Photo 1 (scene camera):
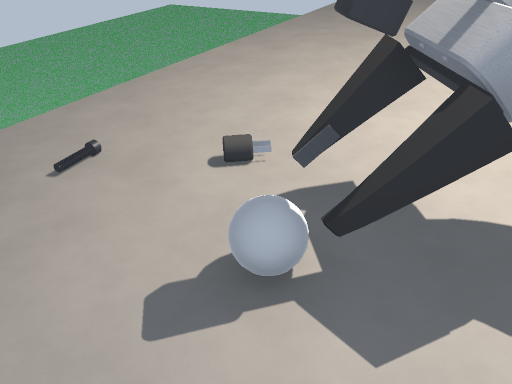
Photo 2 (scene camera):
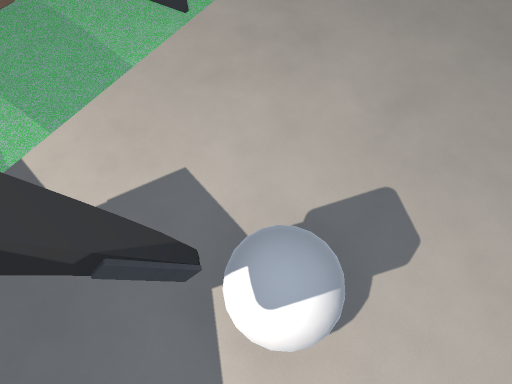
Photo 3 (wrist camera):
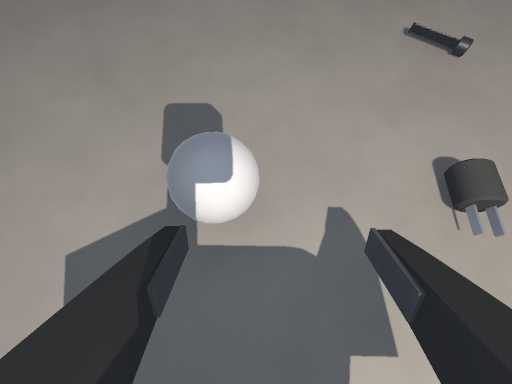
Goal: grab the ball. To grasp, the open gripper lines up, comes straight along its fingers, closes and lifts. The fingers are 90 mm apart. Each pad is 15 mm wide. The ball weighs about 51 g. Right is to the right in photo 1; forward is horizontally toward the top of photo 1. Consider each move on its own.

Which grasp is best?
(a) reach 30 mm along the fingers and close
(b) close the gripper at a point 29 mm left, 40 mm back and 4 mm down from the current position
(b)

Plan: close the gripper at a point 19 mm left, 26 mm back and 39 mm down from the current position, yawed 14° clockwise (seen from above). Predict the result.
A finger hits the table on the way in.

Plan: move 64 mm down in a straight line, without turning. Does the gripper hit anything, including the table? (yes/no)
yes

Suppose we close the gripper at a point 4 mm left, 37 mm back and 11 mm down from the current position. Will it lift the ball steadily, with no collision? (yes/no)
no

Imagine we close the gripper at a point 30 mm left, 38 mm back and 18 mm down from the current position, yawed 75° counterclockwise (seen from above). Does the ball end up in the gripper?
Yes.

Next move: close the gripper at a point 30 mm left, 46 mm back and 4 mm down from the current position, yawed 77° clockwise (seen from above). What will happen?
It's held firmly, and lifts cleanly.
